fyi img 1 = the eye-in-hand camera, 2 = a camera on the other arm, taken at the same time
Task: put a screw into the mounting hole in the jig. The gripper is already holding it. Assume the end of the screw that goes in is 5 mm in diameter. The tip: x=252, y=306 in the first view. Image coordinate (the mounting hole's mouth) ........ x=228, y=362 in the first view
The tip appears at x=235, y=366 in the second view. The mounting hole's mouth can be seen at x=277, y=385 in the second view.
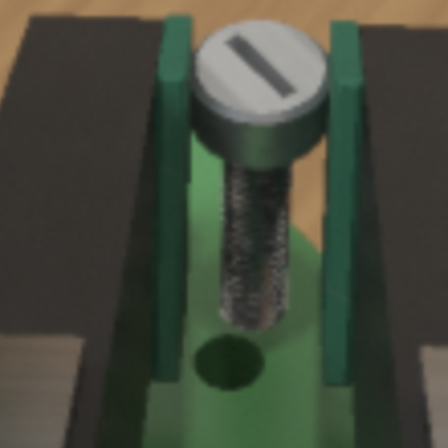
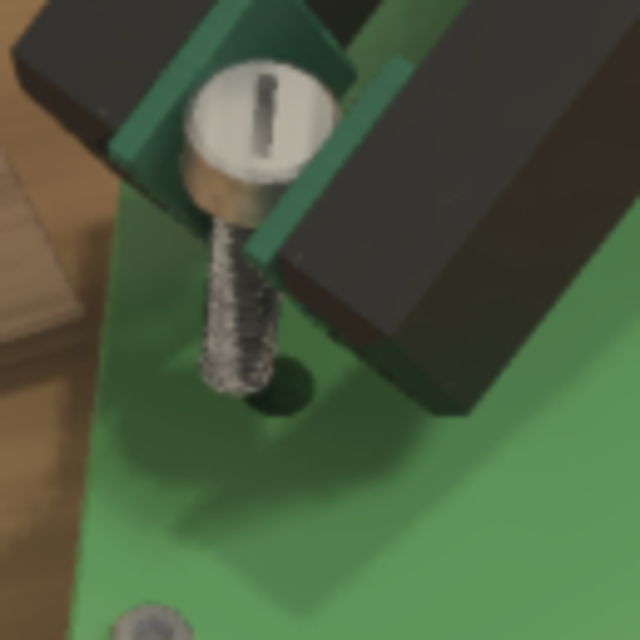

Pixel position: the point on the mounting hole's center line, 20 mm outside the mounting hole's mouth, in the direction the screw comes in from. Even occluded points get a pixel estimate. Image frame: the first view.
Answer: x=232, y=178

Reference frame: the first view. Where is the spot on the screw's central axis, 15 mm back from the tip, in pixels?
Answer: x=257, y=169

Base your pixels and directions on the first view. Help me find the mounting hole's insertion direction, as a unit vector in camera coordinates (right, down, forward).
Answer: [-0.04, 0.69, 0.72]

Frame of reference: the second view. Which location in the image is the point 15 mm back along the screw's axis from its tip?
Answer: x=251, y=223

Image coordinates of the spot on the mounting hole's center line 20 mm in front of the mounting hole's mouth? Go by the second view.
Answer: x=300, y=196

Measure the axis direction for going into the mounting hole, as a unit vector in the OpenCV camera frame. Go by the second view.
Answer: [-0.01, 0.47, 0.88]

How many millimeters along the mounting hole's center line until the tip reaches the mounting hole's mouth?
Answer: 3.2 mm

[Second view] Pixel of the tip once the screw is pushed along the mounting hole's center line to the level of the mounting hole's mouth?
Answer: x=232, y=395

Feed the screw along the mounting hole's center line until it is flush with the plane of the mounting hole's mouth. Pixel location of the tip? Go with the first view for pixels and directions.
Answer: x=252, y=334

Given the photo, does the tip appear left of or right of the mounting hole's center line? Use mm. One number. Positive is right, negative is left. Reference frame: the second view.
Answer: -2.9

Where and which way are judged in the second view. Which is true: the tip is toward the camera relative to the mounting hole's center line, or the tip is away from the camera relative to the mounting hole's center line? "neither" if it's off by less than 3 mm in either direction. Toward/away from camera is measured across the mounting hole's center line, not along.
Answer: neither

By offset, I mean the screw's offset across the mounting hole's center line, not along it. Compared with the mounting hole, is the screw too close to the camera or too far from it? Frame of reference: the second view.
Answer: Too close
